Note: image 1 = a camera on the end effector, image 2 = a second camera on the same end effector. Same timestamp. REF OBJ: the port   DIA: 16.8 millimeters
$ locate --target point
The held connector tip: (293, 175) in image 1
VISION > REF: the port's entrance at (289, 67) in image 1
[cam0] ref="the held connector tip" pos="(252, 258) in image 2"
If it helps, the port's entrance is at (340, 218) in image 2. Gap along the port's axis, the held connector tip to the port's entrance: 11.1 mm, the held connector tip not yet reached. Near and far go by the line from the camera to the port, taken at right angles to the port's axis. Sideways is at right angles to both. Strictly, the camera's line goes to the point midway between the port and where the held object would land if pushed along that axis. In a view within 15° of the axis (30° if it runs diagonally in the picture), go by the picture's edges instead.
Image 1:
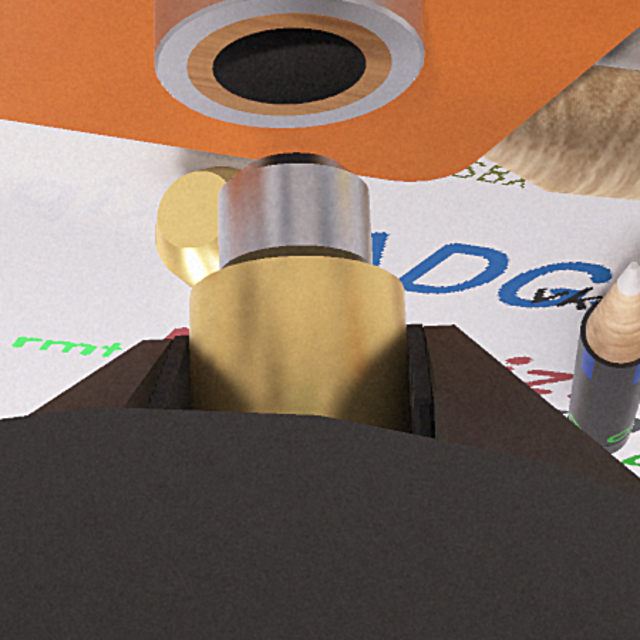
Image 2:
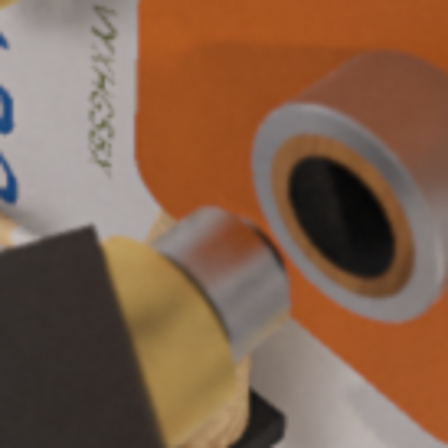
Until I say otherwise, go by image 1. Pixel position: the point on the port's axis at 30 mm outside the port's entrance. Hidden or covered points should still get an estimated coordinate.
(297, 327)

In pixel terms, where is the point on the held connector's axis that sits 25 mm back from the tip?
(299, 396)

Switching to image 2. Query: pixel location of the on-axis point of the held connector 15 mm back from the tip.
(156, 329)

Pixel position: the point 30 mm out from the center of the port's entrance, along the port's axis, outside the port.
(152, 361)

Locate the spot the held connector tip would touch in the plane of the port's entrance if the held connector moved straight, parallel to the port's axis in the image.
(316, 209)

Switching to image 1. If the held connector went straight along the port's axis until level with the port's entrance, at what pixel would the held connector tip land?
(290, 85)

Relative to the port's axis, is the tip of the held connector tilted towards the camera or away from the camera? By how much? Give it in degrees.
0 deg

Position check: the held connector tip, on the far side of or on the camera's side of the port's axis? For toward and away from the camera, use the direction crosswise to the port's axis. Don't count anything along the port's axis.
far side

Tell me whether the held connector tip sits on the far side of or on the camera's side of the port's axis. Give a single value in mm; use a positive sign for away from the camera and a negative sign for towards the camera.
3.9
